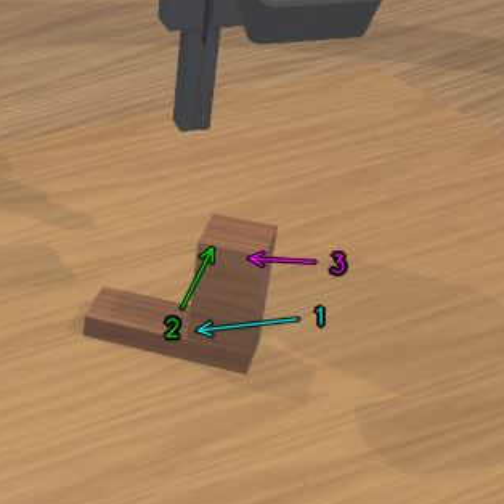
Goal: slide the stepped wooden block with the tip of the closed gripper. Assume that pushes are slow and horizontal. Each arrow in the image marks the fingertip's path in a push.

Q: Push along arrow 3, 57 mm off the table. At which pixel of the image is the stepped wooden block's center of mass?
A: (208, 301)

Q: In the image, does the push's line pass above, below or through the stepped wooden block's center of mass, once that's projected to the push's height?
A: Below it

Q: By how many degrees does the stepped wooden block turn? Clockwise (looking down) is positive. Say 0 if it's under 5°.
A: 8
